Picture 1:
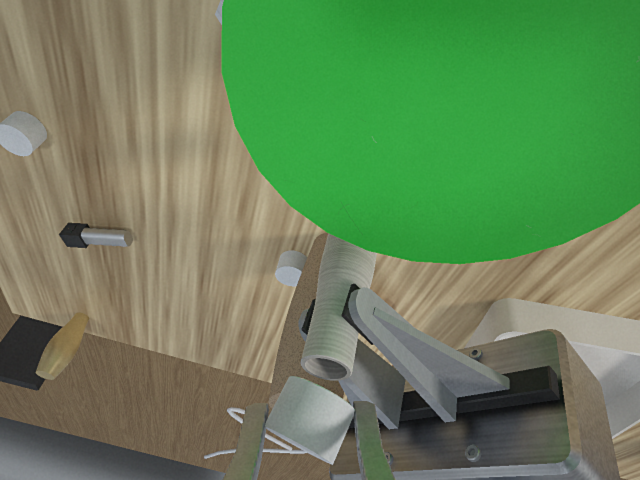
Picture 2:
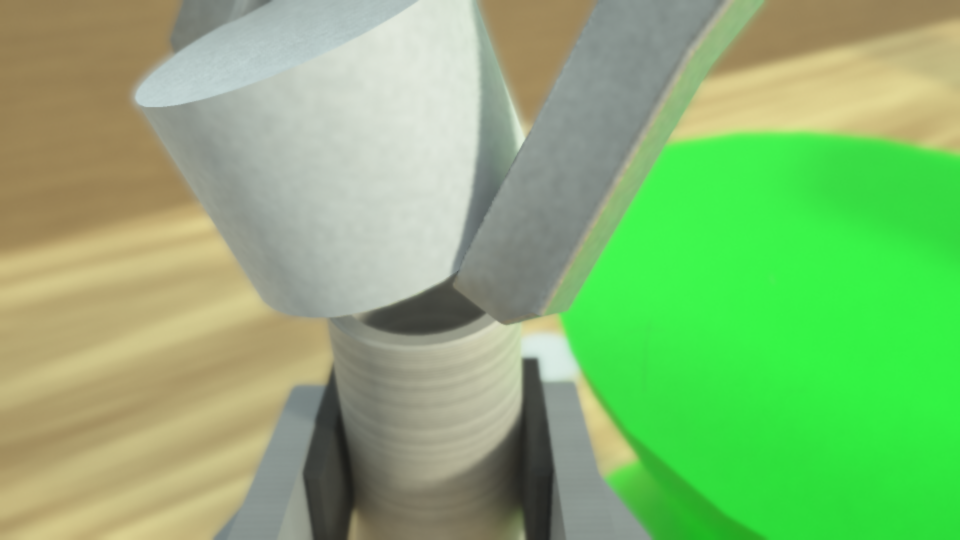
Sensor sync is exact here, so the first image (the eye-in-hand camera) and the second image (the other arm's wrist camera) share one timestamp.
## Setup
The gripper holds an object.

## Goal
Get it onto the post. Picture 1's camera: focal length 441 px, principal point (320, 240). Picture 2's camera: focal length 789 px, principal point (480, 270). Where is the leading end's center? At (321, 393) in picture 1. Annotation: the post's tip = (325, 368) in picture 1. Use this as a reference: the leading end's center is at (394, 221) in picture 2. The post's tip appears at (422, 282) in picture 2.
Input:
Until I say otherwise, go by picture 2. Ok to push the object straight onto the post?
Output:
Not yet. Swing the object's back end 18 deg right and 4 deg closer to the camera, pivoting on its leading end. Move the object 1.6 mm right and 1.6 mm farther from the camera. Then push it straight on.
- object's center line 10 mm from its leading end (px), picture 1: (306, 427)
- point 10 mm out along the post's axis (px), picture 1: (318, 401)
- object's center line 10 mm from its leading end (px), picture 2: (333, 95)
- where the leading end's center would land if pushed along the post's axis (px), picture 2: (402, 296)
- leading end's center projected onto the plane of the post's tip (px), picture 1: (326, 372)
